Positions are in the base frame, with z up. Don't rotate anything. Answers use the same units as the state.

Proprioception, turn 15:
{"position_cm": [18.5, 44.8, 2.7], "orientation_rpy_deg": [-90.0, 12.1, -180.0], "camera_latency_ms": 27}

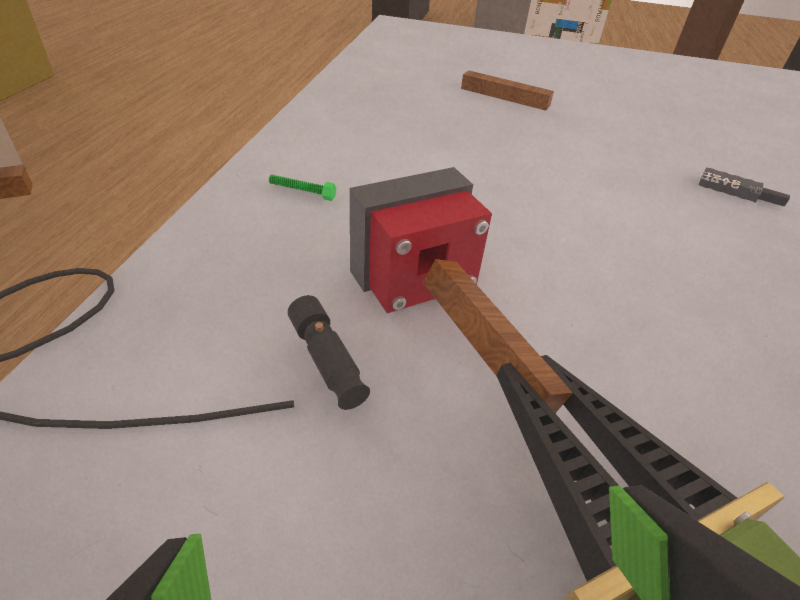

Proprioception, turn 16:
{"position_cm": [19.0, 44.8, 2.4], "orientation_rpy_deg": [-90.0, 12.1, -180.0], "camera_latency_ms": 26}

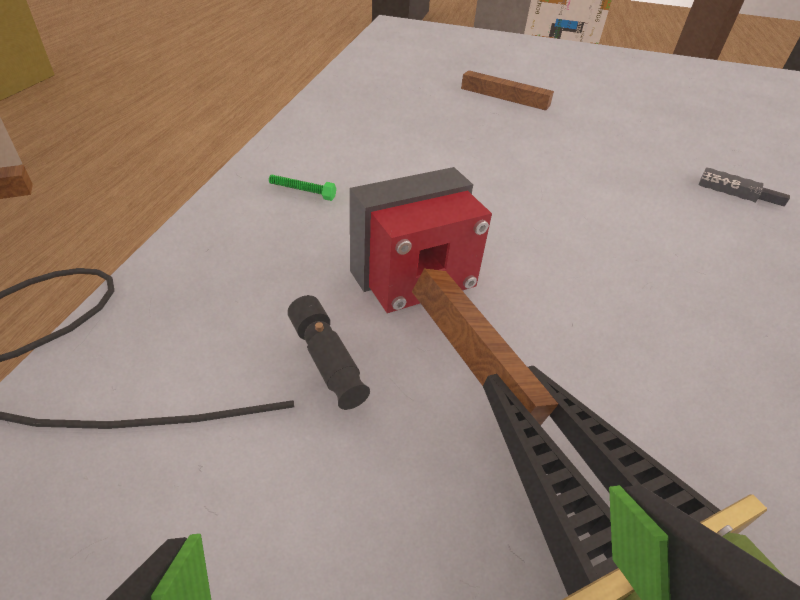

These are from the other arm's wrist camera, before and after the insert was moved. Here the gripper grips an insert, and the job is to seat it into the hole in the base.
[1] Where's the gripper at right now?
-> [19.0, 44.8, 2.4]

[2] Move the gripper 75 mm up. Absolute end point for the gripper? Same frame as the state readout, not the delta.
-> [19.0, 44.8, 9.9]

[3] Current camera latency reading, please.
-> 26 ms

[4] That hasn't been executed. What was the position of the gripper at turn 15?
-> [18.5, 44.8, 2.7]
